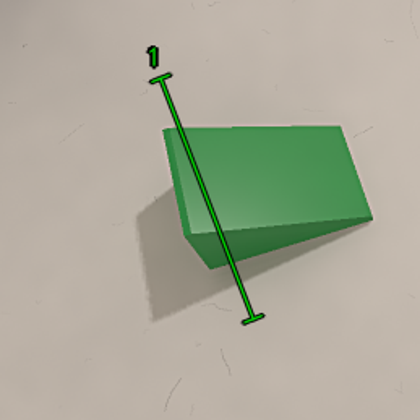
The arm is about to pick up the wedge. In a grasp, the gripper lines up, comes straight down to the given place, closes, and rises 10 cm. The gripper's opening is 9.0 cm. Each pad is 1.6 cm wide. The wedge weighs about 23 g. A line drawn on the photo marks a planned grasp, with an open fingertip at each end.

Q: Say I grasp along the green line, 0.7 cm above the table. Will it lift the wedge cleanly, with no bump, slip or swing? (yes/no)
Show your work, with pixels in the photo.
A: Open fingertips: (160, 78) and (253, 319)
Way in: clear.
The fingers overlap it by 1.8 cm from their tips.
Width at the pads: 3.6 cm
Once gripped, the pads press on it about 5° from head-on.
Weight: about 23 g
Center of mass: (252, 189), 1.5 cm horizontally from the middle of where it's gripped
The pads can hold that.
Answer: yes
